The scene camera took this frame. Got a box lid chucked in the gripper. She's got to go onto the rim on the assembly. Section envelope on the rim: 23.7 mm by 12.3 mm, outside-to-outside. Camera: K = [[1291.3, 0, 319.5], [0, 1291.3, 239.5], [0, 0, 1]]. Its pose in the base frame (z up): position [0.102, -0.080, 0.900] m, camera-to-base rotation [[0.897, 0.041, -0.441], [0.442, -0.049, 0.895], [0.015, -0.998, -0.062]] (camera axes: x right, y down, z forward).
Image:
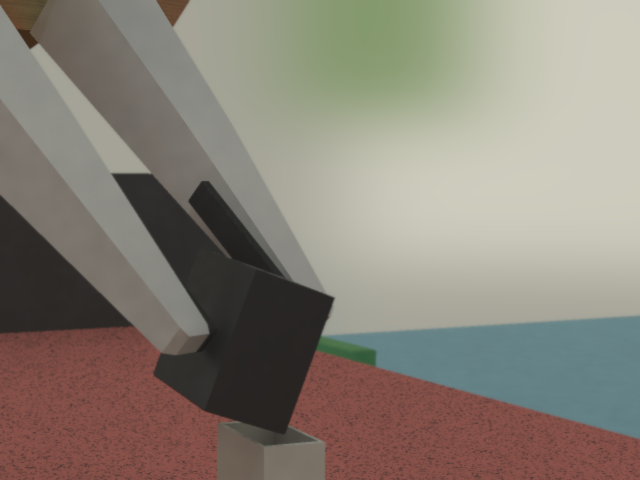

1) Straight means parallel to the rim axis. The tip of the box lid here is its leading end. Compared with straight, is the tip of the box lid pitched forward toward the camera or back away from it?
The tip is pitched forward toward the camera.
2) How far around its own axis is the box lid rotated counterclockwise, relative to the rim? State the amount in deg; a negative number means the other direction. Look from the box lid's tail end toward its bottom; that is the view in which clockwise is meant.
1
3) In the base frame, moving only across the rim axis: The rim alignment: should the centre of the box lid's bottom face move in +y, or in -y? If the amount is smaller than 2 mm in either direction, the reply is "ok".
+y
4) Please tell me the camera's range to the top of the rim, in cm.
25.0 cm
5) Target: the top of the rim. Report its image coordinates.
(269, 432)
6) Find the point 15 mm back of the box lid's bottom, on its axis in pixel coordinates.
(243, 329)
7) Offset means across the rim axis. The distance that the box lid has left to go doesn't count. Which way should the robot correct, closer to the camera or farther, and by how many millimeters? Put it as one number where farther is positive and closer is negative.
+3.4 mm
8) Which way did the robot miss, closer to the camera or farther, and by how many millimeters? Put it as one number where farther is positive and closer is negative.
-3.4 mm
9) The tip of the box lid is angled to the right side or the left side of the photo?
It is angled to the left side.
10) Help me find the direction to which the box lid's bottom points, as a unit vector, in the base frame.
[-0.26, -0.22, -0.94]
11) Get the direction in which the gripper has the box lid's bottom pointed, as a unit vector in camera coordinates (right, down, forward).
[-0.34, 0.94, -0.03]
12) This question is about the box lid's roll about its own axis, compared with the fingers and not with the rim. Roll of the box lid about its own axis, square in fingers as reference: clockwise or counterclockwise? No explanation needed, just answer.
clockwise
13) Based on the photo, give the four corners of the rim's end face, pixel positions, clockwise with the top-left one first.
(217, 422), (274, 418), (325, 442), (264, 447)
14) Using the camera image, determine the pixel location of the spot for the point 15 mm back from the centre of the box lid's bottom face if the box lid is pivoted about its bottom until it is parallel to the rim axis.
(217, 325)
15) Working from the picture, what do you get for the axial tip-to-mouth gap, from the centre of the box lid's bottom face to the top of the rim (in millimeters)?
6.0 mm
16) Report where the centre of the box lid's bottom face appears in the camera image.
(216, 404)
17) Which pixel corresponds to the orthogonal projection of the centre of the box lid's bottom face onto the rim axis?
(270, 401)
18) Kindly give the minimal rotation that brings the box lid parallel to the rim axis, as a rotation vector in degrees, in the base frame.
[13, -15, 0]
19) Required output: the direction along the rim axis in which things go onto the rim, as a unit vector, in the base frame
[0.00, 0.00, -1.00]
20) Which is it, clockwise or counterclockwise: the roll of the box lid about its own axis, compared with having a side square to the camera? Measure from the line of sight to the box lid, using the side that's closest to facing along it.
counterclockwise
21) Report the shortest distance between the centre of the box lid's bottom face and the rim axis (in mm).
10.7 mm
